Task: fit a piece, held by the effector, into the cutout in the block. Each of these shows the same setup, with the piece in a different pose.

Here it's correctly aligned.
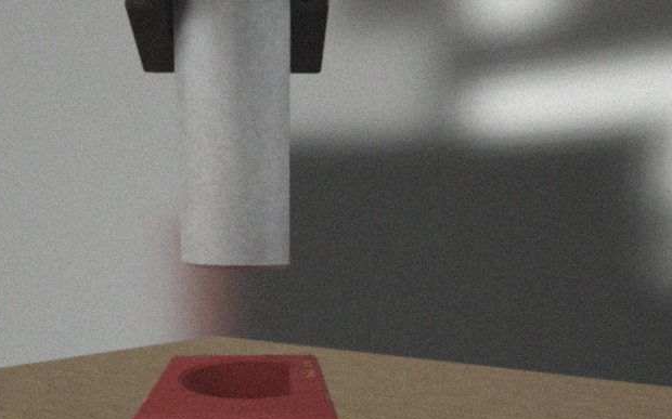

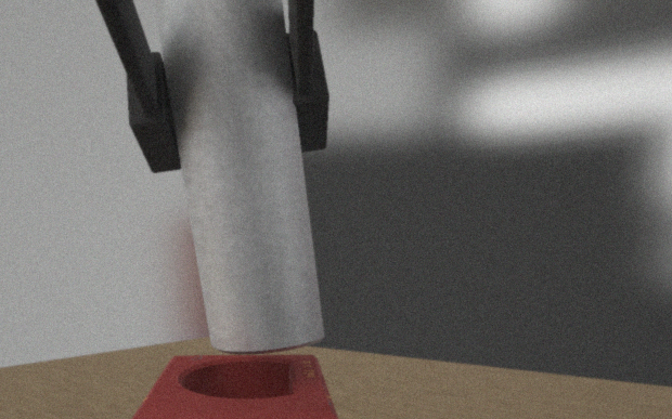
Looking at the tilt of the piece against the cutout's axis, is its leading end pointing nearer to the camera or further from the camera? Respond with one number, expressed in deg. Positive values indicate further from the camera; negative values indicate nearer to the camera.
0
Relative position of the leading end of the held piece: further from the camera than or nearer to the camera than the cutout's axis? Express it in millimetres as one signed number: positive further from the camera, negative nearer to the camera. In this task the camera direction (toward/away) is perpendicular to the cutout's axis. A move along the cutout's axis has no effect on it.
2
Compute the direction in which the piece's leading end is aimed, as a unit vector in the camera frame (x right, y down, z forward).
[0.14, 0.97, 0.20]

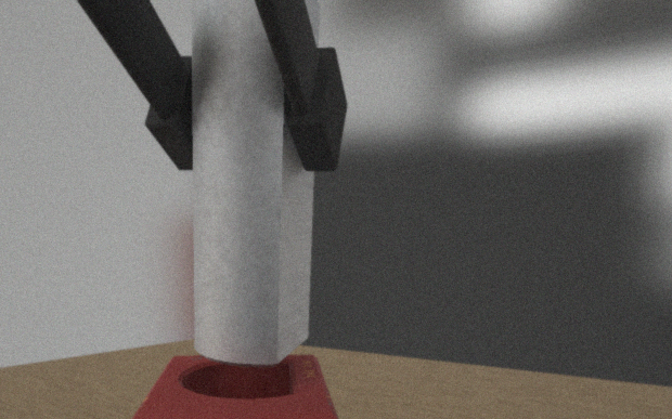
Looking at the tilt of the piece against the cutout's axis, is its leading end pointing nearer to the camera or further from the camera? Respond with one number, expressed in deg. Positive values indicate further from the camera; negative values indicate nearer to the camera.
1
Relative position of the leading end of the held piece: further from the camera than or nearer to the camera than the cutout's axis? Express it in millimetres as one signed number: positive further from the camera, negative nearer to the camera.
1
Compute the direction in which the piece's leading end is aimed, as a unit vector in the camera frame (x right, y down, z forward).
[-0.02, 0.98, 0.22]
